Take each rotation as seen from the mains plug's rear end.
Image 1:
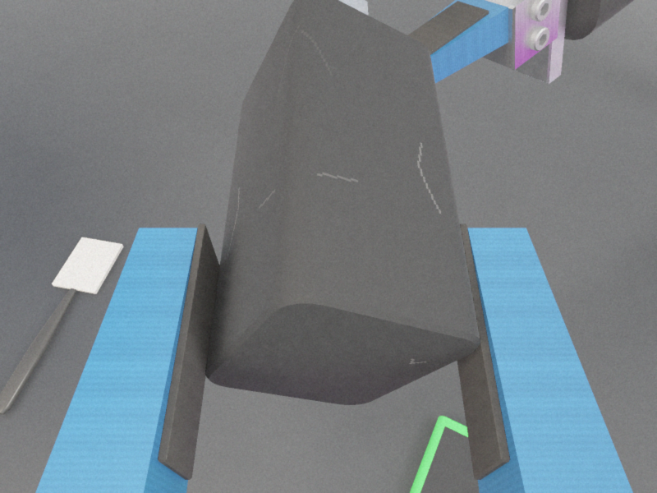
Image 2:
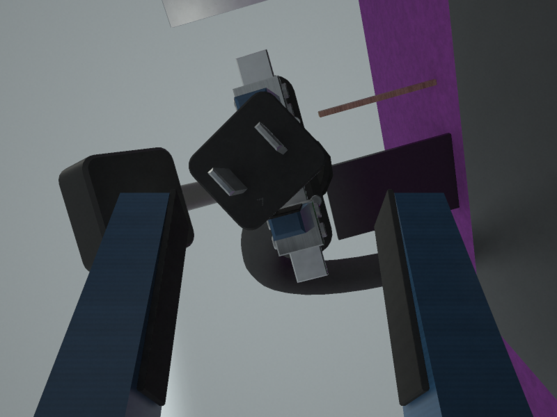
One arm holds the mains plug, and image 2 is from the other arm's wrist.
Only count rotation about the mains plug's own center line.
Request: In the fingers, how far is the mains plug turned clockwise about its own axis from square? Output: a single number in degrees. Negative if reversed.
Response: 28
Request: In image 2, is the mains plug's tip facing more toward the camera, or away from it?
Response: Toward
